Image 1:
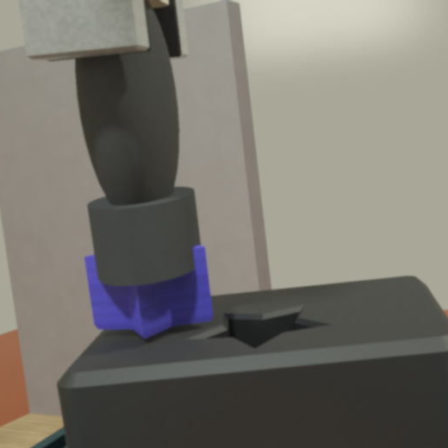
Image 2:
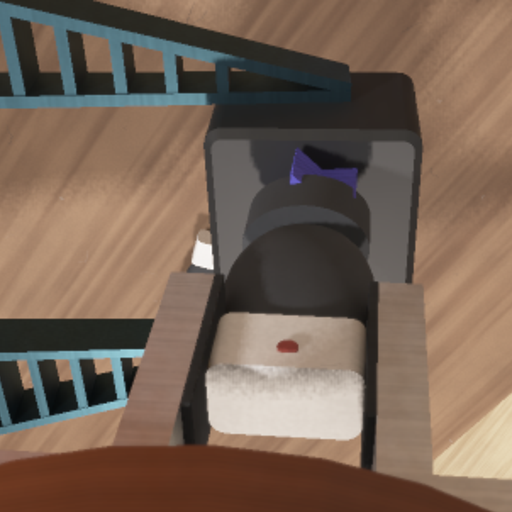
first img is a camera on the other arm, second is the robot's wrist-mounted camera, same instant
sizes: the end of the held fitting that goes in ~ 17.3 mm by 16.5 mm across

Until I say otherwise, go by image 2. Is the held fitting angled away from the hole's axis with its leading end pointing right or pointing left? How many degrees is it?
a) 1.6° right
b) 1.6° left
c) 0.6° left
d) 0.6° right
a
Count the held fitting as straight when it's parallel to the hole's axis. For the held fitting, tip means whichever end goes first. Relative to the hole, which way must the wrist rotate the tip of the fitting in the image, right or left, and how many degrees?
Left, 1.6 degrees
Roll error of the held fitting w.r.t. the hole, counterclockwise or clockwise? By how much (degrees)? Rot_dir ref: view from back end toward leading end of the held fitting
1.3° clockwise
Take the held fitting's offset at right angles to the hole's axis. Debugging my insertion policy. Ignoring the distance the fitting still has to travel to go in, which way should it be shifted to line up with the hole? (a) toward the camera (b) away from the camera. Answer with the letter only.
b
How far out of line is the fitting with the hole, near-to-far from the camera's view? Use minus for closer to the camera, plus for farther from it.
-15.5 mm
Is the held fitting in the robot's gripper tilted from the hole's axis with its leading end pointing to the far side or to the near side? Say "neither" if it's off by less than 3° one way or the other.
neither
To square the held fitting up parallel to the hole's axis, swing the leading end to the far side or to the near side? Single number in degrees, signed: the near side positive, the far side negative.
-1.1
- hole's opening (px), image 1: (260, 325)
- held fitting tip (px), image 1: (158, 319)
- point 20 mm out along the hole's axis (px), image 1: (243, 185)
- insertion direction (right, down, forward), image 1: [0.11, 0.98, 0.16]
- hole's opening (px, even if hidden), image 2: (291, 267)
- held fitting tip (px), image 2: (313, 193)
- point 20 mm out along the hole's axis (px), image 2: (285, 329)
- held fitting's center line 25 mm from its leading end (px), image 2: (302, 271)
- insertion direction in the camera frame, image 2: [0.04, -0.63, 0.78]
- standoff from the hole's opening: 1.3 mm
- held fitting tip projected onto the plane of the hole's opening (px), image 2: (313, 190)
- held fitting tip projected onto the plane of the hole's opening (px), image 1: (159, 327)
